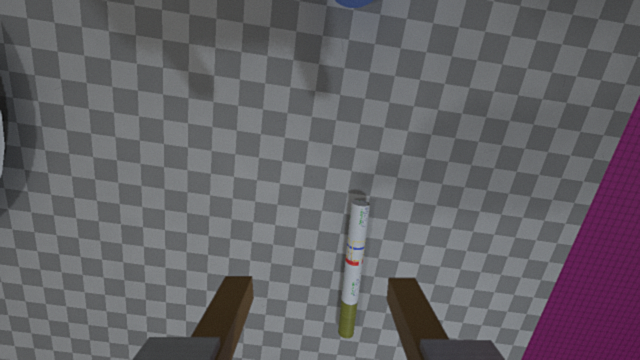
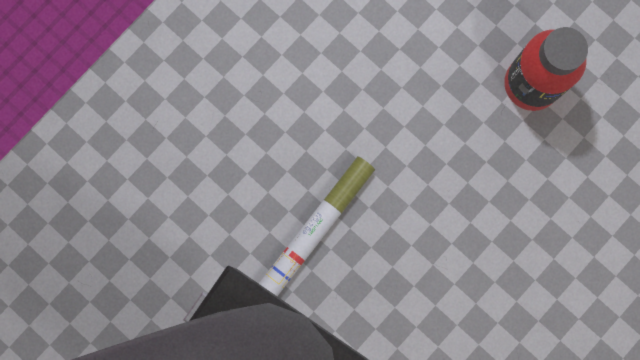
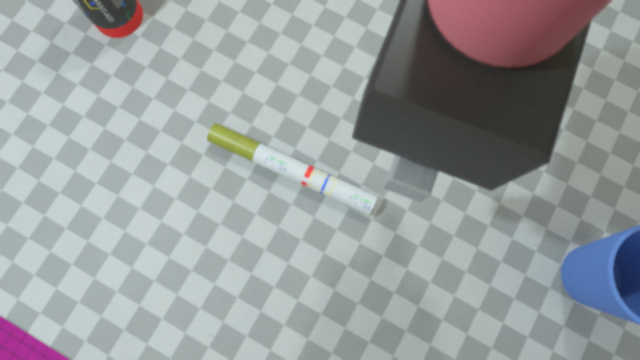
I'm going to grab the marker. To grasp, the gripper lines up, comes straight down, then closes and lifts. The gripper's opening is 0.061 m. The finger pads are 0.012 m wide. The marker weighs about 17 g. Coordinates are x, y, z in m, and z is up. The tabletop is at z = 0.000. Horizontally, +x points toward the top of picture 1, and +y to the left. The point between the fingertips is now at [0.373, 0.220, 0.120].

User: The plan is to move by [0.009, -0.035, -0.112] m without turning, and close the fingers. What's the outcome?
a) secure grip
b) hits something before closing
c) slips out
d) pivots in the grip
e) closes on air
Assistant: e

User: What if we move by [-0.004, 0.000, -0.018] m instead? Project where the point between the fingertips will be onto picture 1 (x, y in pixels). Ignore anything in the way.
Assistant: [320, 270]

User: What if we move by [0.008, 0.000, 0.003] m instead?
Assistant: [320, 275]

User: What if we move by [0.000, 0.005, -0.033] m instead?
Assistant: [312, 248]

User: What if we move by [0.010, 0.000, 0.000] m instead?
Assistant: [320, 267]
